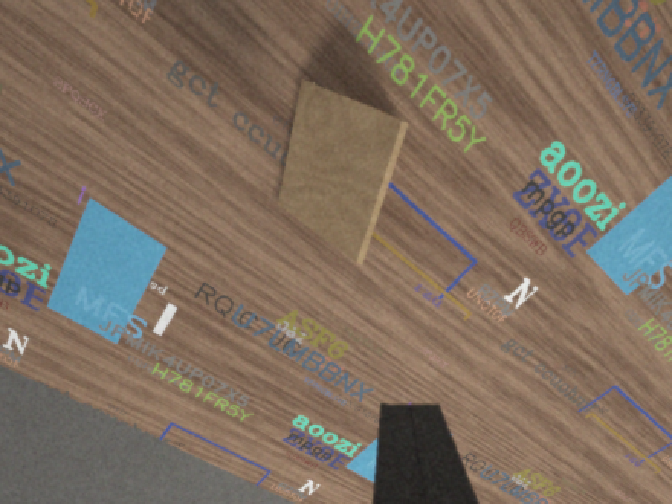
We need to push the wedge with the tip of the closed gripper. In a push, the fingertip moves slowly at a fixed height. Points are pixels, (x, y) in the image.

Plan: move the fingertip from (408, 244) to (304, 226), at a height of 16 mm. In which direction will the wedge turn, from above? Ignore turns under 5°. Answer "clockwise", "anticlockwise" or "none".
clockwise
